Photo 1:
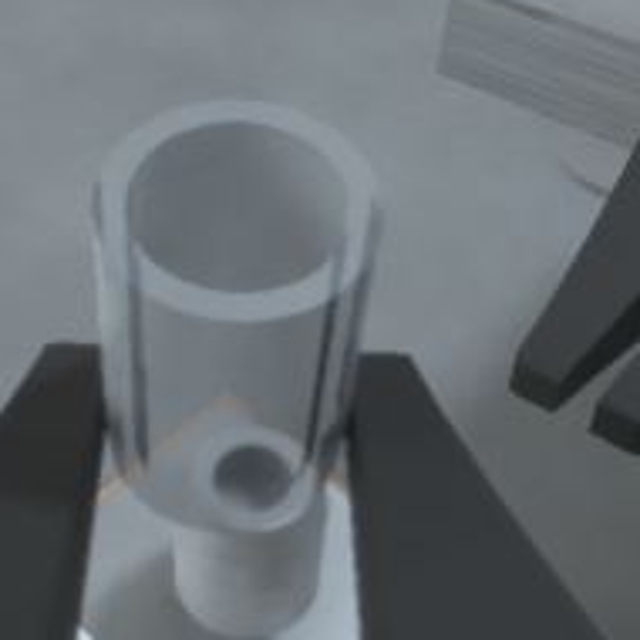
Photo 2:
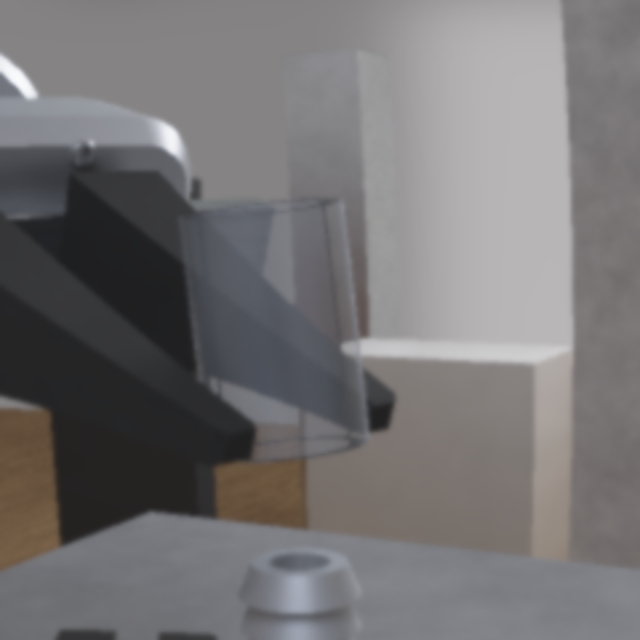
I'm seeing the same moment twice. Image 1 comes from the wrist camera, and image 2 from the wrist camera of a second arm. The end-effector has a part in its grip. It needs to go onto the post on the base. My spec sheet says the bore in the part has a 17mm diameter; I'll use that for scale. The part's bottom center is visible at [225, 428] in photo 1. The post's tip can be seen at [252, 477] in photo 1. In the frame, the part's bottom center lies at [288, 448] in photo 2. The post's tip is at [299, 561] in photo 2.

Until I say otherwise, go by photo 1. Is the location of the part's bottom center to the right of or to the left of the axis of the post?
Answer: Left
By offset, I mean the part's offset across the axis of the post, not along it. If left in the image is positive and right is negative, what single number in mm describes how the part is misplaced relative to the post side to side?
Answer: +2.9 mm
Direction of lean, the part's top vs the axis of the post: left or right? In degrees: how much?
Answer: Right, 1°
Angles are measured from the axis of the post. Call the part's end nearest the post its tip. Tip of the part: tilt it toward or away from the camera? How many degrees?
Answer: Toward, 5°
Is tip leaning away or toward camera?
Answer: away
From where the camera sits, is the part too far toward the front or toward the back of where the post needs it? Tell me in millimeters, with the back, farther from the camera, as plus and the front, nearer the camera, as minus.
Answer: -4.5 mm
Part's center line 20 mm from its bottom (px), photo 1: [232, 300]
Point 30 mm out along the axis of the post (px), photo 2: [292, 335]
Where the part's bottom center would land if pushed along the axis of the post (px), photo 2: [291, 550]
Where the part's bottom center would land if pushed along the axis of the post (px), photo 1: [222, 513]
